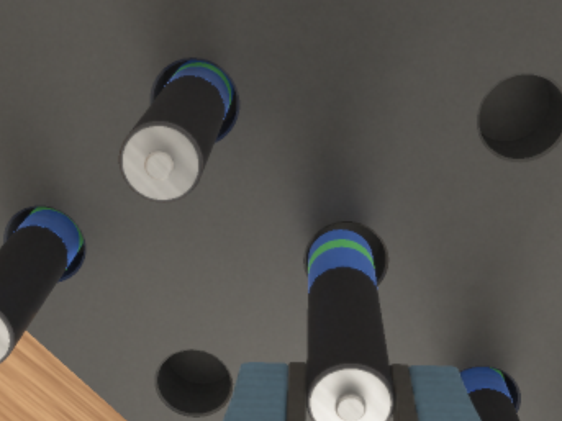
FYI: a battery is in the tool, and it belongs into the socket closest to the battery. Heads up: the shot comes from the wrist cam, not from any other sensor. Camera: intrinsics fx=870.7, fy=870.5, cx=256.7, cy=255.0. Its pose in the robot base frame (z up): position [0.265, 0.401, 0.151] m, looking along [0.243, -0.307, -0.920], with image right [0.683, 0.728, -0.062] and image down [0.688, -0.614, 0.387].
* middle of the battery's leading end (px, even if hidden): (340, 258)
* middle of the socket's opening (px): (345, 261)
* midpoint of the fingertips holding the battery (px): (347, 375)
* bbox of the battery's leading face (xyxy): [309, 230, 370, 286]
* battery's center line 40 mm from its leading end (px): (349, 386)
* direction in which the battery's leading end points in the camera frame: [0.06, -0.39, 0.92]
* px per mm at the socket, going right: 6.0
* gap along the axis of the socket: 2.6 mm
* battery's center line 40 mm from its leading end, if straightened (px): (348, 385)
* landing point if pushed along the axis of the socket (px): (339, 252)

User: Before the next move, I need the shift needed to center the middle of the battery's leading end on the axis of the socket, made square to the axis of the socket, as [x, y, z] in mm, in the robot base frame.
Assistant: [1.9, -0.3, 0.0]

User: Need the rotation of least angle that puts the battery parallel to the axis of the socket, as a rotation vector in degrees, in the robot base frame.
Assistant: [0, 0, 0]

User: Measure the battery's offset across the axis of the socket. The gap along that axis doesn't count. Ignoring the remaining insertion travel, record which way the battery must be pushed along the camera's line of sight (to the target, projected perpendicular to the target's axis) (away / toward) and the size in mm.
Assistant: Away, 1.7 mm

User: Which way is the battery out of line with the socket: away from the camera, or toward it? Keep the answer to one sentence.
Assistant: It is out of line toward the camera.
